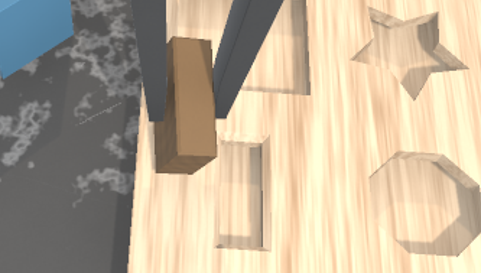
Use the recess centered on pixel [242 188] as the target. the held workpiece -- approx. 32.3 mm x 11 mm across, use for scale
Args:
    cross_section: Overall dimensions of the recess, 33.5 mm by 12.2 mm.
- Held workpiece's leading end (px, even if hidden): (171, 120)
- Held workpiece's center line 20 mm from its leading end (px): (194, 96)
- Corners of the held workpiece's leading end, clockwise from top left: (153, 69), (184, 71), (188, 172), (157, 171)
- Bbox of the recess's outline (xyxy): [220, 136, 264, 244]
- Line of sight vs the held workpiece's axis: 26°
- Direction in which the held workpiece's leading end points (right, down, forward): [-0.29, 0.18, 0.94]
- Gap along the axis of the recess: 4.9 mm
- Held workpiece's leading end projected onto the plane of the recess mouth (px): (169, 129)
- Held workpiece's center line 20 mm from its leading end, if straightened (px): (176, 79)
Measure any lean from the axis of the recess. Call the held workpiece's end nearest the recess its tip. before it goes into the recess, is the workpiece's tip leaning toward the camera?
no
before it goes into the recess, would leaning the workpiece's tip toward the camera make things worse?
no
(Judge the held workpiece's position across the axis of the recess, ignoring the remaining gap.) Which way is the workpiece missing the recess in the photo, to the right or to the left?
It's missing it to the left.
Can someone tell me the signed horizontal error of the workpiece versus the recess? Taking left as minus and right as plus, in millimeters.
-24.7 mm
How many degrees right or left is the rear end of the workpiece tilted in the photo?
17° right.
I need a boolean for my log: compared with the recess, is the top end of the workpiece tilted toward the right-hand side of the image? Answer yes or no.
yes
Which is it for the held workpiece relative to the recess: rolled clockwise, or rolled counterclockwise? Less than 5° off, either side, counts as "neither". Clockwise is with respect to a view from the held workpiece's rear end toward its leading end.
Counterclockwise
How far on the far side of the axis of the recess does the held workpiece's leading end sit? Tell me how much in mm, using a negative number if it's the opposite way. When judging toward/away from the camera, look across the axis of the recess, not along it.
13.9
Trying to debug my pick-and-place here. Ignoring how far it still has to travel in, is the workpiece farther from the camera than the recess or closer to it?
Farther
